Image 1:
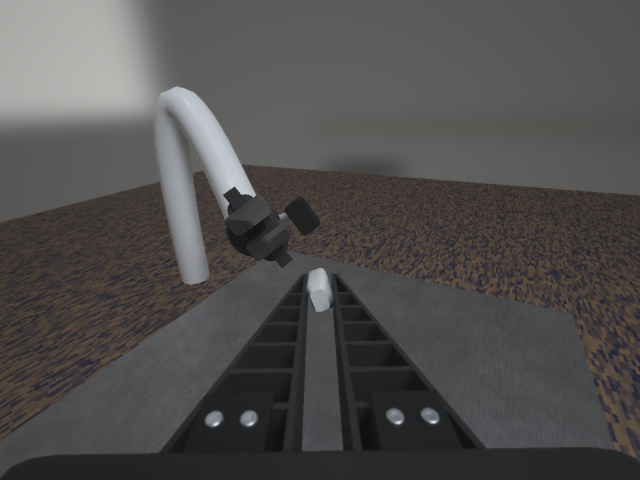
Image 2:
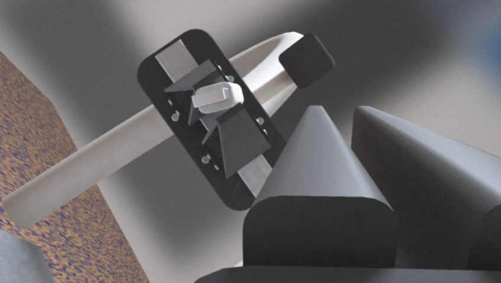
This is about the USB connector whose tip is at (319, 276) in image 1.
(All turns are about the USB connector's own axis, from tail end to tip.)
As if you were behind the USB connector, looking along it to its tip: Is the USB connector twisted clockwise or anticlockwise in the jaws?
anticlockwise

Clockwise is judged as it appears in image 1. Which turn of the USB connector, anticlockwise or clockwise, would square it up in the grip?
clockwise
